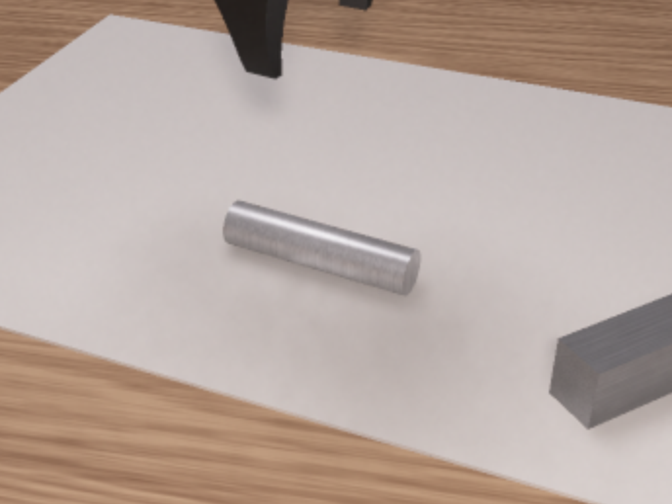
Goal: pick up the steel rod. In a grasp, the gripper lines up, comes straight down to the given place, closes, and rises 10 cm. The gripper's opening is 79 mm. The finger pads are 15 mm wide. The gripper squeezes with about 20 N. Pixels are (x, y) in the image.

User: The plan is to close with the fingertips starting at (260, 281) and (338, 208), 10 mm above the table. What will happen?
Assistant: It's held firmly, and lifts cleanly.
